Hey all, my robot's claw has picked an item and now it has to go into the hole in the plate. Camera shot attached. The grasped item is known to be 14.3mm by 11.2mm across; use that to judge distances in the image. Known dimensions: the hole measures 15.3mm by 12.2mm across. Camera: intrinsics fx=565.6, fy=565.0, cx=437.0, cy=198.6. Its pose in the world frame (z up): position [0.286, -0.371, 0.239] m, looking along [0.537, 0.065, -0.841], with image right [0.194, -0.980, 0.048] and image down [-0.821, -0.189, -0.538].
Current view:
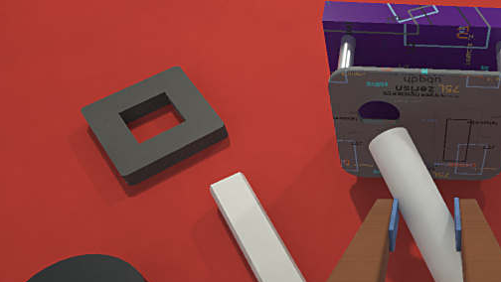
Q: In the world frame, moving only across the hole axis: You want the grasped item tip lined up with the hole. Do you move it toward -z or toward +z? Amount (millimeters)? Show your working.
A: Move to the right ≈ -3.7 mm, along [0.19, -0.98, -0.07]
Move further from the camera ≈ 3.1 mm, along [-0.01, 0.07, -1.00]
z: -3.7 × -0.07 + 3.1 × -1.0 = -2.8 mm
Answer: -z, 2.8 mm
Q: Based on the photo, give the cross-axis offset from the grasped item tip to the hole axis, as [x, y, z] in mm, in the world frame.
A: [-0.8, 3.8, -2.8]
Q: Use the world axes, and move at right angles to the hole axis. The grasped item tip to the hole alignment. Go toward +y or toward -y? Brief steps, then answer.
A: Move to the right ≈ -3.7 mm, along [0.19, -0.98, -0.07]
Move further from the camera ≈ 3.1 mm, along [-0.01, 0.07, -1.00]
y: -3.7 × -0.98 + 3.1 × 0.07 = 3.8 mm
Answer: +y
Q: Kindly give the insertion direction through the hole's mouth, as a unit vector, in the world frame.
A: [0.98, 0.19, 0.00]
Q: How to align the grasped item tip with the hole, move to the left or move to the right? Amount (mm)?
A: left, 3.7 mm
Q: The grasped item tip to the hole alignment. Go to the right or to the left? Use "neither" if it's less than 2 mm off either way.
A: left
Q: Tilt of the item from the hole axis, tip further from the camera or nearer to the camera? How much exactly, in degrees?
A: nearer, 12 degrees
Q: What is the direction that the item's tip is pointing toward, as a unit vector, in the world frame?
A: [0.76, 0.62, 0.21]
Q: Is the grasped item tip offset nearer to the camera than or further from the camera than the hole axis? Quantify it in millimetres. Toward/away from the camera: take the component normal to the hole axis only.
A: nearer, 3.1 mm
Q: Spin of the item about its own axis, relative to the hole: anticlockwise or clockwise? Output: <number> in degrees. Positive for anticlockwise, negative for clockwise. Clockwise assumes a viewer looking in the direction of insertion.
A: +3
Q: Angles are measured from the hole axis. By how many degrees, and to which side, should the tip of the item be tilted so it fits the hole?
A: 28° to the right
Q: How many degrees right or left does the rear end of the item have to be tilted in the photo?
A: 28° left.
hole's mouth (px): (378, 115)
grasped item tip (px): (387, 139)
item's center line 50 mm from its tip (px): (454, 269)
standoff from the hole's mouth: 13.1 mm
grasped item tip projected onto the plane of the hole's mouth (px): (389, 110)
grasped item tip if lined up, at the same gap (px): (376, 144)
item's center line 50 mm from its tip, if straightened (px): (379, 273)
